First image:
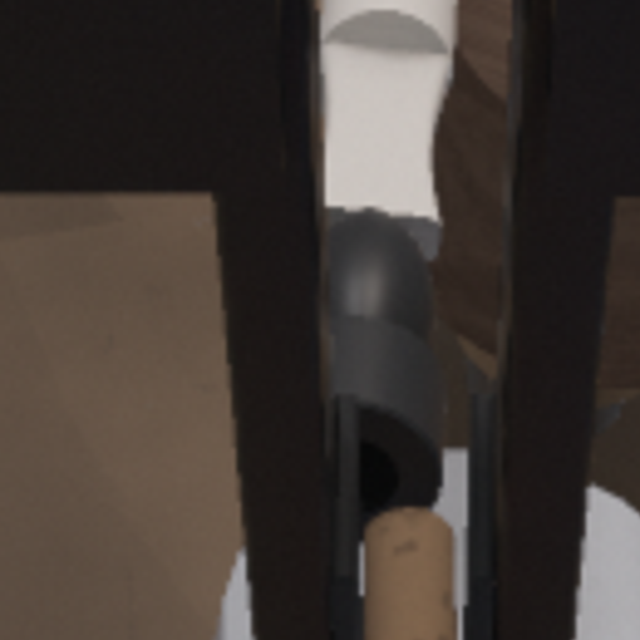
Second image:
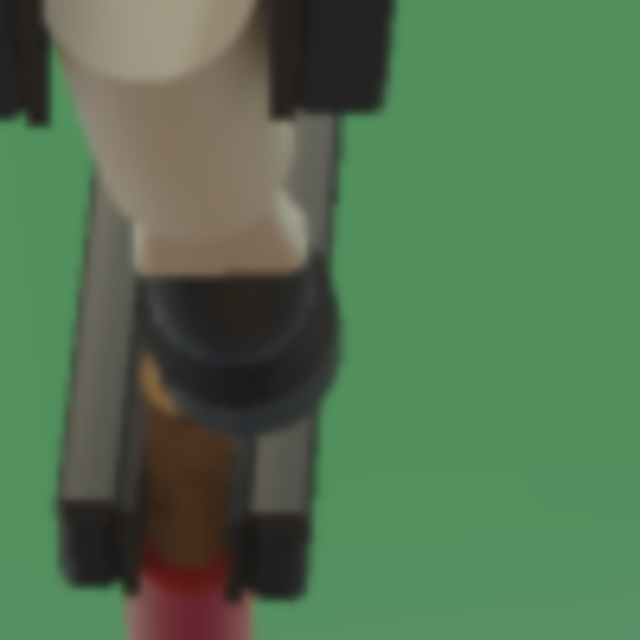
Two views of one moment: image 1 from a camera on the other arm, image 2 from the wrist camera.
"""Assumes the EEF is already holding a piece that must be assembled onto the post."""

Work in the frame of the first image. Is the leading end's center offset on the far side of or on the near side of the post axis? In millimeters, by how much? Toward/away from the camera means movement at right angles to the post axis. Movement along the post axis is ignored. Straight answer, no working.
0 mm

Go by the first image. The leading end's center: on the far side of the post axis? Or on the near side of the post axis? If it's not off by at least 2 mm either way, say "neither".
neither

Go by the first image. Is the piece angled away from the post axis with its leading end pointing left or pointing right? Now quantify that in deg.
3 degrees left

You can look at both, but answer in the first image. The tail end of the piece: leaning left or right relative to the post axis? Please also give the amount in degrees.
3 degrees right

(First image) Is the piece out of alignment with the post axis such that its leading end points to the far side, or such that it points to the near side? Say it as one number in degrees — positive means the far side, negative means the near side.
-9

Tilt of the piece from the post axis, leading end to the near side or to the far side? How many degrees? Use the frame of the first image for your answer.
9 degrees to the near side

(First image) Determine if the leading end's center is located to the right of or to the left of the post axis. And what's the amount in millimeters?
4 mm left
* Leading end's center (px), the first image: [350, 476]
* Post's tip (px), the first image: [408, 538]
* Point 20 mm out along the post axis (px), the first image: [403, 308]
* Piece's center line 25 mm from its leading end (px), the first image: [369, 244]
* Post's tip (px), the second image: [188, 372]
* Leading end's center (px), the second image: [247, 344]
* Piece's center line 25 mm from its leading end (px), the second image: [221, 247]
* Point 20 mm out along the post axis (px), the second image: [187, 250]
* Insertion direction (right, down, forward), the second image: [0.00, 0.37, 0.93]
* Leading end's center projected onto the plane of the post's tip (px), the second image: [247, 372]
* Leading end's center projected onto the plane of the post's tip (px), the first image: [350, 535]

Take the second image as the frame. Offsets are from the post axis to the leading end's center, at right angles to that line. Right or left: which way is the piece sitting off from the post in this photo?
right
